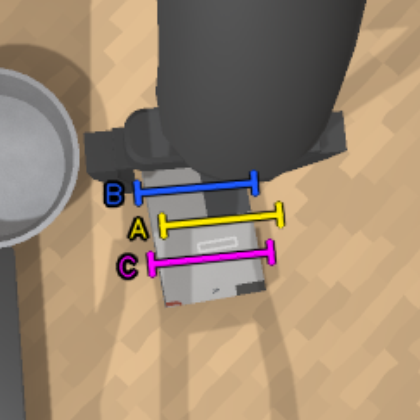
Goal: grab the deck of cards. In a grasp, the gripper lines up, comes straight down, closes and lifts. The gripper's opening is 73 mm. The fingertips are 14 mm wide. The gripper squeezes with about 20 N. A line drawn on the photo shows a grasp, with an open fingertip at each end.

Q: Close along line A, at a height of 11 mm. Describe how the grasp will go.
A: A finger hits the deck of cards on the way in.
